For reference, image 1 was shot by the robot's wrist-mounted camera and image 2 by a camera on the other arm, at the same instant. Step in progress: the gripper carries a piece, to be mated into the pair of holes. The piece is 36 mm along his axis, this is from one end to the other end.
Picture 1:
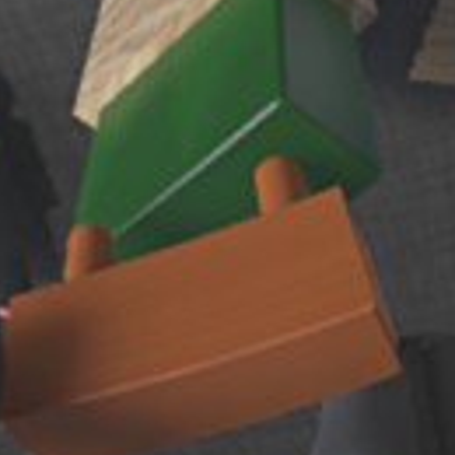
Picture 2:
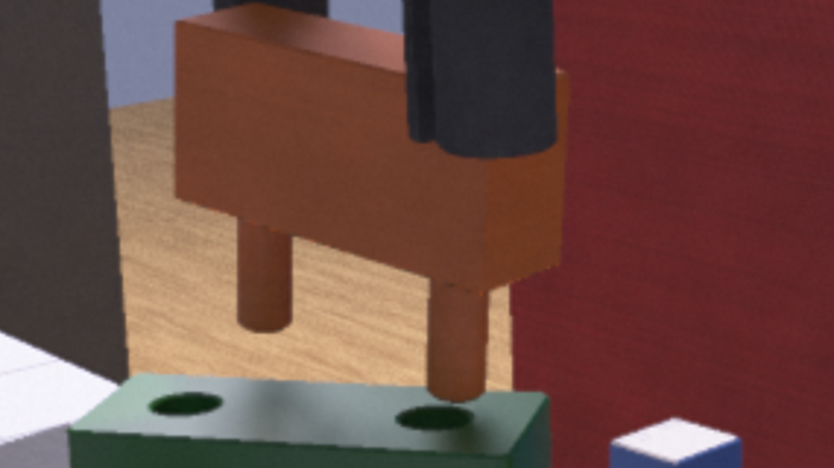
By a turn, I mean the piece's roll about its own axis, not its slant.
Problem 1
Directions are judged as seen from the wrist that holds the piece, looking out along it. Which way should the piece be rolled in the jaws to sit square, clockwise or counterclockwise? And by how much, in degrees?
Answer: 24.7 degrees clockwise

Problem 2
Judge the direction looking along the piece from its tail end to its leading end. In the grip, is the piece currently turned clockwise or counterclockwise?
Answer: Counterclockwise

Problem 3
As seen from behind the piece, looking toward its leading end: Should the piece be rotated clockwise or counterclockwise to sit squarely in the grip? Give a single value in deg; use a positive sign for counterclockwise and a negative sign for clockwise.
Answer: -24.7

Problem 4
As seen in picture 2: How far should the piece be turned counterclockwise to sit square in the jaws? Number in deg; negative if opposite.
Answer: -24.7
